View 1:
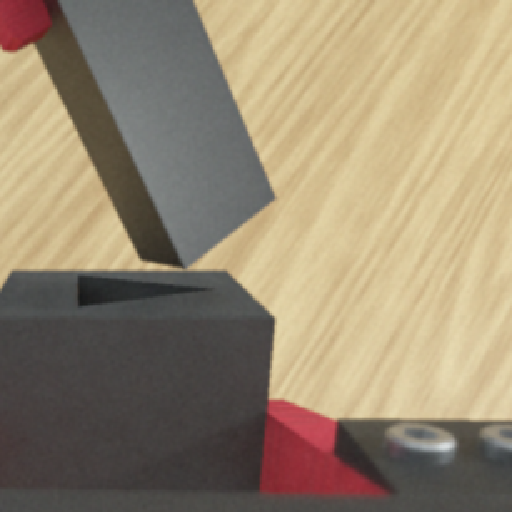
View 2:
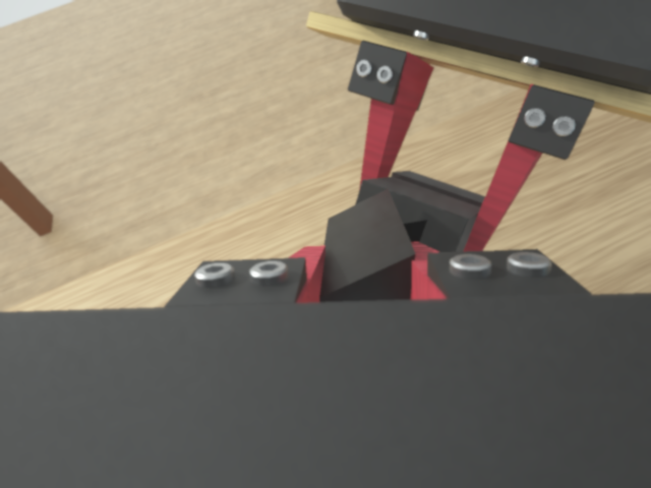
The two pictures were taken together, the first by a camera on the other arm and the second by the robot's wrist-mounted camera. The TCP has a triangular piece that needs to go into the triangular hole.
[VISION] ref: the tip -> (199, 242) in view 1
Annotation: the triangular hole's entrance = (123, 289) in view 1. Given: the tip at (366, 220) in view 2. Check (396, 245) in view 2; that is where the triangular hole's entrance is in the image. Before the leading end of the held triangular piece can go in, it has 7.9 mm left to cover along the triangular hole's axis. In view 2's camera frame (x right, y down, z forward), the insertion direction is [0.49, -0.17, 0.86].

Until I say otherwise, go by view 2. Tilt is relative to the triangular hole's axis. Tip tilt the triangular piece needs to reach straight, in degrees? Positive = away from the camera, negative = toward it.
-21°

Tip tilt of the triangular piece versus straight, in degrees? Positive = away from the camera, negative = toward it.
+21°

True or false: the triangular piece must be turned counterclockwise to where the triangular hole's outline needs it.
False

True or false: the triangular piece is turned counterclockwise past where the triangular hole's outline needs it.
True

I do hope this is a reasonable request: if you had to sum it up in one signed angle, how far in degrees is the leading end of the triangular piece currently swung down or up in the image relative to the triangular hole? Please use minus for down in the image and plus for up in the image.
+18°

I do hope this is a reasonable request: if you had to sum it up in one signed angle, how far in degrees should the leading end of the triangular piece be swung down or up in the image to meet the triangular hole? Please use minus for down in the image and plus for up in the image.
-18°

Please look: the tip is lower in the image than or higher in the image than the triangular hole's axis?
Higher

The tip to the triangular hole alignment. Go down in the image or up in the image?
Down

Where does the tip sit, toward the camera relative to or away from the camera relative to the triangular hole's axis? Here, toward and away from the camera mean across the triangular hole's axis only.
Away
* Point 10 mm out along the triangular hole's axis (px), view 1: (124, 222)
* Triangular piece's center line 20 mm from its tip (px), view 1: (136, 106)
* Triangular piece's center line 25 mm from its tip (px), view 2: (369, 245)
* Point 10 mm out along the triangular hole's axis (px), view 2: (385, 251)
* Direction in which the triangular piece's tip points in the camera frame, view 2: [0.05, -0.33, 0.94]
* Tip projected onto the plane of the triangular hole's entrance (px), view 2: (375, 217)
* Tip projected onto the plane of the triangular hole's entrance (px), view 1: (196, 298)
